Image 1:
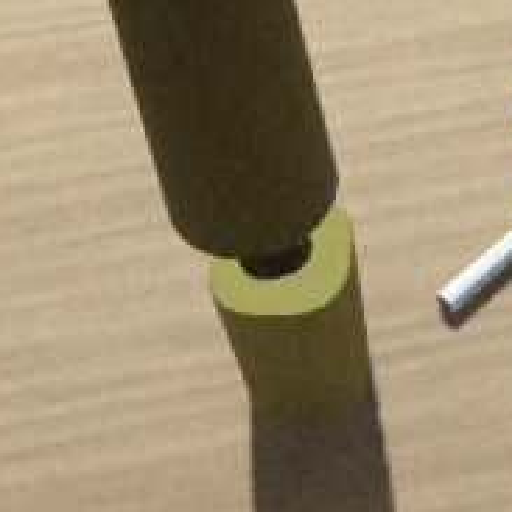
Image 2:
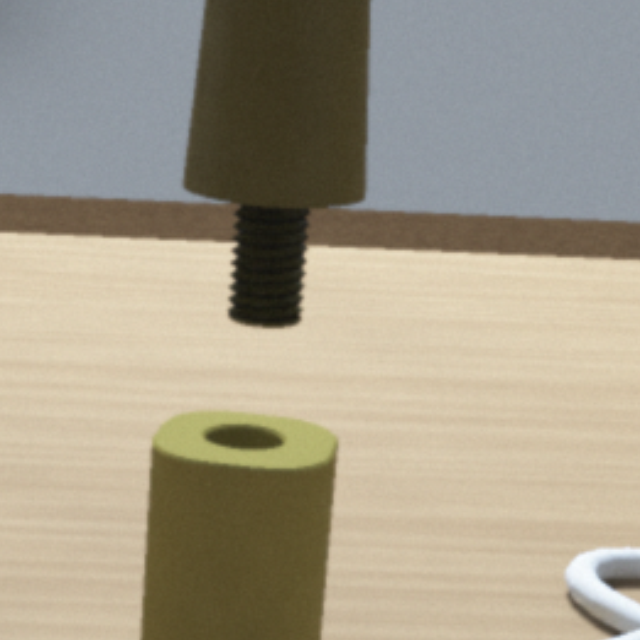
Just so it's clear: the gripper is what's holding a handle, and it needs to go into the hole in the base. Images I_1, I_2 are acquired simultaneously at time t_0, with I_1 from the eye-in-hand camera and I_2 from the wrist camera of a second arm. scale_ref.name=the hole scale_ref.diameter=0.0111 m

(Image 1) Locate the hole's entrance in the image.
(280, 248)
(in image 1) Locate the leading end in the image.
(271, 253)
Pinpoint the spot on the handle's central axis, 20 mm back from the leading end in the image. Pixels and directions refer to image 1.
(249, 171)
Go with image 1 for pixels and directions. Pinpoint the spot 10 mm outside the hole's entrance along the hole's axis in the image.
(272, 216)
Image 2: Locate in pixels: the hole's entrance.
(244, 436)
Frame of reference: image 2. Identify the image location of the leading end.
(264, 319)
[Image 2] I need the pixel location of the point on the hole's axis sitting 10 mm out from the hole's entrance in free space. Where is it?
(249, 367)
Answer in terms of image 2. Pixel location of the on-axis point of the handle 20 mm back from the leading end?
(275, 165)
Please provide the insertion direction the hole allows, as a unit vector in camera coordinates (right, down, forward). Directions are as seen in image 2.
[-0.05, 0.95, 0.31]
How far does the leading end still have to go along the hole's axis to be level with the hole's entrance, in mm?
20.4 mm
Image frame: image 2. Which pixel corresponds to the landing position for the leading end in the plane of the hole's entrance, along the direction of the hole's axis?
(253, 468)
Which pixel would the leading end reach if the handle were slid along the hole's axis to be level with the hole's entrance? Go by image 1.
(288, 319)
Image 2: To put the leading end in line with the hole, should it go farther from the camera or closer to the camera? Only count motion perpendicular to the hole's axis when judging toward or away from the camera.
farther
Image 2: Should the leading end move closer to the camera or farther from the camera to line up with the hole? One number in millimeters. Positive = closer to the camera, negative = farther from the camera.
-14.1
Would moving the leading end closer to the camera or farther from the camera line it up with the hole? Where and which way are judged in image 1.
farther
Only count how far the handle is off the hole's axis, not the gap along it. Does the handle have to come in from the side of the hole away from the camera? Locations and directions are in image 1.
No
